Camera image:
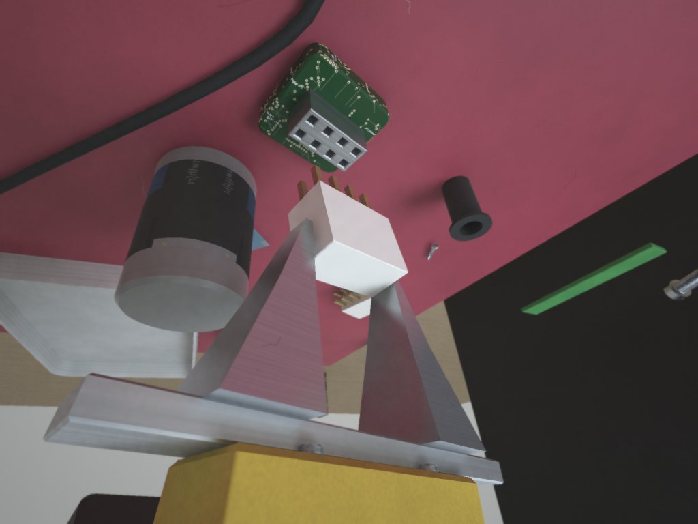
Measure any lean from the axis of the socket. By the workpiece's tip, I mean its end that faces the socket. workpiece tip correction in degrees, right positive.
7
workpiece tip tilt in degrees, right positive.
-7
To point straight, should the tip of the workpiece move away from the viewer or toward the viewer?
toward
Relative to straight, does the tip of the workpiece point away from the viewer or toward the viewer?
away
